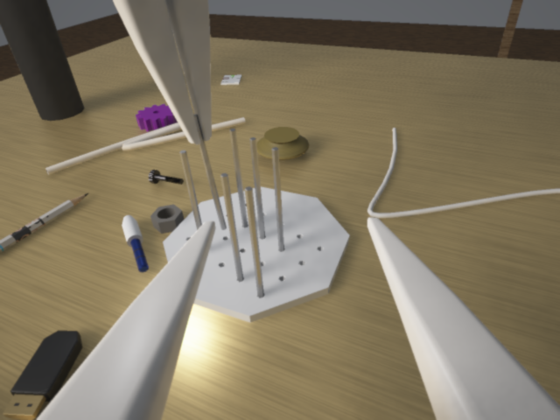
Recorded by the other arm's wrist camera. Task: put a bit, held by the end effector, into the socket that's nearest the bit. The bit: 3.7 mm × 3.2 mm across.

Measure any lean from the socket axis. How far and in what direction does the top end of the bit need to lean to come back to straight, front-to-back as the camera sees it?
7.6° toward the camera
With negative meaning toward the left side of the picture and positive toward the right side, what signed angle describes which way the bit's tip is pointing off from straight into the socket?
+4.1°
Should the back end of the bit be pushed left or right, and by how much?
Right, 4.1°
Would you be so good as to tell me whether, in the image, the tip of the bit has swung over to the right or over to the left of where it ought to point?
It has swung 4.1° over to the right.
